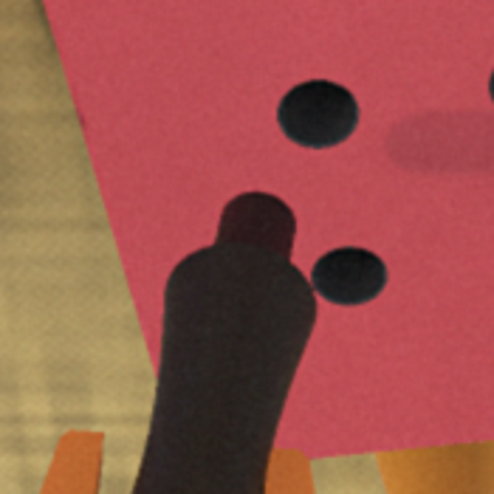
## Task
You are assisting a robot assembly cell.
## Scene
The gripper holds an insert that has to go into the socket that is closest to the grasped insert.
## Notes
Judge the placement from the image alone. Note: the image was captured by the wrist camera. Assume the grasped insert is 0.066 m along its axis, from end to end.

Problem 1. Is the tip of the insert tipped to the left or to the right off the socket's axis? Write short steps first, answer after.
Tip at (258, 221)
30 mm back along its center line: (219, 397)
If it were straight, that would be at (249, 402)
The difference has a component of 30.0 px to the left
At about 9.96 px/mm, that's 30.0 / 9.96 = 3.0 mm
Its back end leans asin(3.0 / 30) = 6° that way, so its tip points to the right
=> right

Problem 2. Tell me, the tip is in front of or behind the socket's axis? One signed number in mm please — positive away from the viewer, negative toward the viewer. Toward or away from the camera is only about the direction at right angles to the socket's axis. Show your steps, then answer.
Tip at (258, 221), socket at (318, 114)
Gap along the axis ≈ 15.2 mm
Pushed straight in, it lands at (262, 144)
Its miss has a component of 30.5 px away from the viewer
Scale that way ≈ 7.1 px/mm
Offset = 30.5 / 7.1 = 4.3 mm
=> 4.3

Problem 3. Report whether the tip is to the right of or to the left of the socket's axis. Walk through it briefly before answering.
Tip at (258, 221), socket at (318, 114)
Gap along the axis ≈ 15.2 mm
Pushed straight in, it lands at (262, 144)
Its miss has a component of 54.3 px to the left
Scale that way ≈ 8.5 px/mm
Offset = 54.3 / 8.5 = 6.4 mm
=> left

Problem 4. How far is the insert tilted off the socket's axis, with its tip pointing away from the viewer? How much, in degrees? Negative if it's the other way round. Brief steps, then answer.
If it were straight, the insert would be seen about 37° from end-on
It's seen about 37° from end-on
Its back end leans 37 - 37 = 0°
=> 0

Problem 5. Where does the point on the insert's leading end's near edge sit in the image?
(259, 191)

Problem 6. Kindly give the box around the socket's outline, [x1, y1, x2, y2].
[280, 82, 356, 146]

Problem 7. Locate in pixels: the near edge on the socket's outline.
(319, 82)

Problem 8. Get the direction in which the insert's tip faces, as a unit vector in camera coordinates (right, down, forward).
[0.18, -0.67, 0.72]

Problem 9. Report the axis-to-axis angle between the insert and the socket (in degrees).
6°
